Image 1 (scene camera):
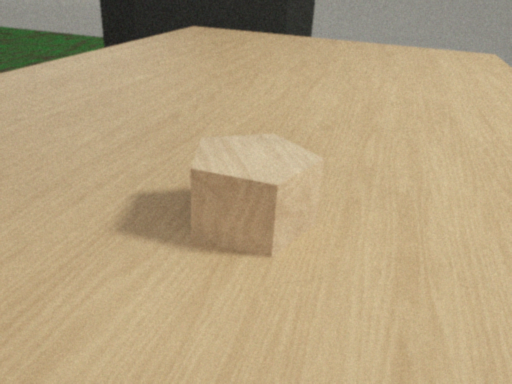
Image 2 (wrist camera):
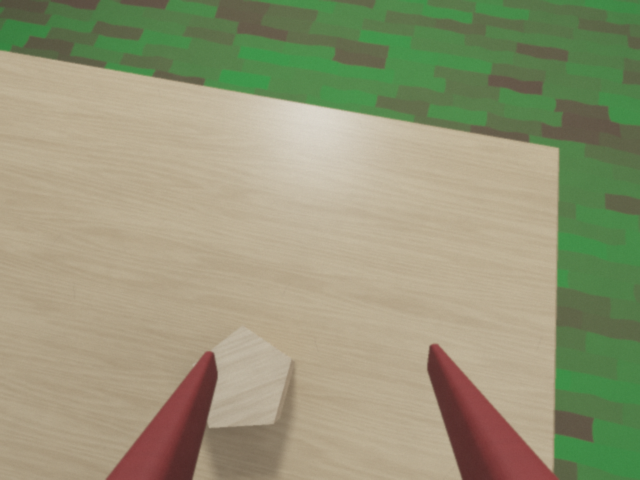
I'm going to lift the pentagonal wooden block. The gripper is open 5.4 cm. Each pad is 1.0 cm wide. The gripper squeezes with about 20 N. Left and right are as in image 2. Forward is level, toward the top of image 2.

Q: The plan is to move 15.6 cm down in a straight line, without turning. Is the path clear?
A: No.
